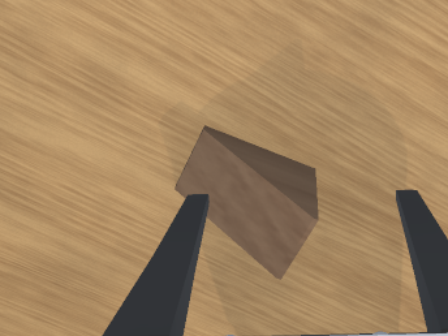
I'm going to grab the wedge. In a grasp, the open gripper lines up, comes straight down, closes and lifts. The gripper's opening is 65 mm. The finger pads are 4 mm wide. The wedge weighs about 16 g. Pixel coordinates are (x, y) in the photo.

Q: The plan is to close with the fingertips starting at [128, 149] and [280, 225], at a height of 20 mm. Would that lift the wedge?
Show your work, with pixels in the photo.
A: Way in: a finger hits the wedge at [296, 245].
Answer: No
